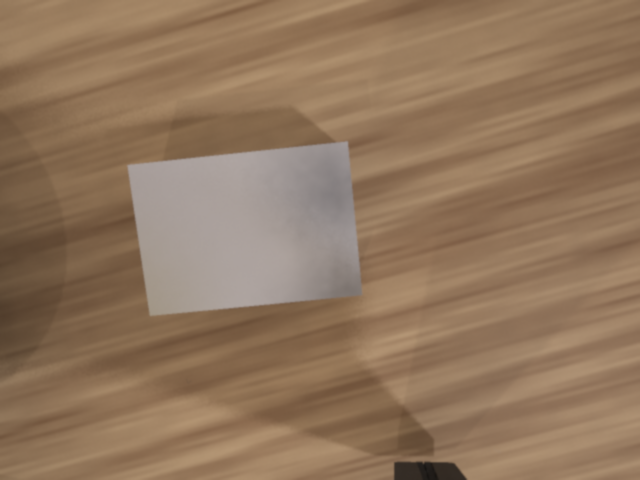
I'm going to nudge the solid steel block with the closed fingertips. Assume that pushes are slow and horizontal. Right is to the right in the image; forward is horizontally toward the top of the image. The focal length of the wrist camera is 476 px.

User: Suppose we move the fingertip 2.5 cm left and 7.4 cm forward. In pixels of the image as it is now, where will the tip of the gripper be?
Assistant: (337, 209)

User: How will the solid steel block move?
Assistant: It slides, and turns counterclockwise by about 35° (seen from above).
